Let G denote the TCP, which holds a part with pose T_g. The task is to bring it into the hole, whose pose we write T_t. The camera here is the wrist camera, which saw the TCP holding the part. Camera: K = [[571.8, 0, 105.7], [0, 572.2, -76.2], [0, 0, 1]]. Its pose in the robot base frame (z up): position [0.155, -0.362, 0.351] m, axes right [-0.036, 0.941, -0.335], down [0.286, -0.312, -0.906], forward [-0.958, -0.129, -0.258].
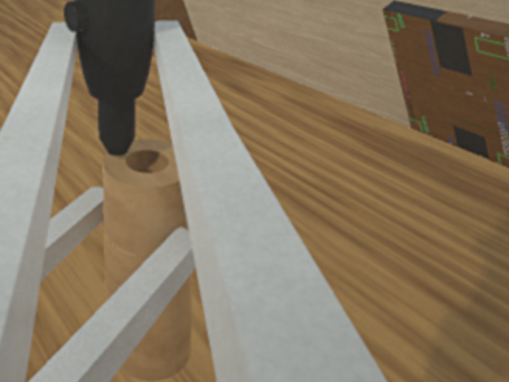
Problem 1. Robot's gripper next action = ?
Tilt the part's back end 2.2 degrees further from the camera, pivoting on its tip. Move the part 7 mm to the right and 2 mm nearer to the camera. Then push it straight in.
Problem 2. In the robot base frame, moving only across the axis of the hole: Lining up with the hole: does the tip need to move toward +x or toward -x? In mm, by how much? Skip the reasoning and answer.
+x, 2 mm
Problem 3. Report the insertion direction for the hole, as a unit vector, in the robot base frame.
[0.16, -0.31, -0.94]
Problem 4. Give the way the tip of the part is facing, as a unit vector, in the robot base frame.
[0.12, -0.31, -0.94]
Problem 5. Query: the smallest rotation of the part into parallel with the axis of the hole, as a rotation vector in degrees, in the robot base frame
[0, -2, 1]
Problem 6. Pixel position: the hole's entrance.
(147, 161)
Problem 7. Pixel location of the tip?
(117, 150)
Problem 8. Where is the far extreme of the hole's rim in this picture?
(146, 149)
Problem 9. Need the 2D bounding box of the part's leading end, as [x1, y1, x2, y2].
[106, 144, 127, 156]
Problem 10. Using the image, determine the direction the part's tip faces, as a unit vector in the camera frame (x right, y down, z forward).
[0.02, 0.99, 0.16]
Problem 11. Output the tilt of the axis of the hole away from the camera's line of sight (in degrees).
60.3 degrees
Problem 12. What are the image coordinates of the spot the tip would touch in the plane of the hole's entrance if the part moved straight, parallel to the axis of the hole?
(117, 157)
